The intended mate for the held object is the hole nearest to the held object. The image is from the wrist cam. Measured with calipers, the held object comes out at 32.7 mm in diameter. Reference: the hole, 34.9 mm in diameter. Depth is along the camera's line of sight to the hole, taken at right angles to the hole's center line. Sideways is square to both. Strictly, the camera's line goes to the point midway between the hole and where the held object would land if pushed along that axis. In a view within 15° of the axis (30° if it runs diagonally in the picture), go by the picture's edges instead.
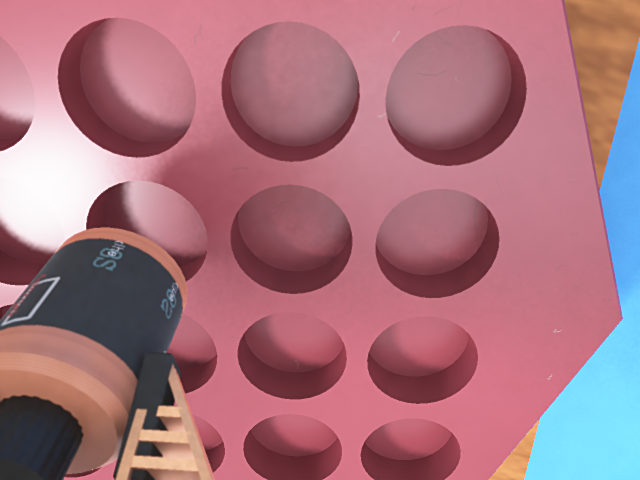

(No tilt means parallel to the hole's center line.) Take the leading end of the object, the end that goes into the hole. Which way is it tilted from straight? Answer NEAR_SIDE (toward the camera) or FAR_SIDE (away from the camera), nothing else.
NEAR_SIDE
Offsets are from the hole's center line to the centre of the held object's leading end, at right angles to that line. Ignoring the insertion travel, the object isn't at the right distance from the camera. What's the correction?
Move it farther from the camera.
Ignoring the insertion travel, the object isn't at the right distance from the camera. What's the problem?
It's too close to the camera.
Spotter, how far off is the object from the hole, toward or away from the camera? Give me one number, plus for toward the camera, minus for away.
+1.5 mm
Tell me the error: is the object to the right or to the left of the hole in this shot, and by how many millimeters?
To the right, 1.1 millimeters
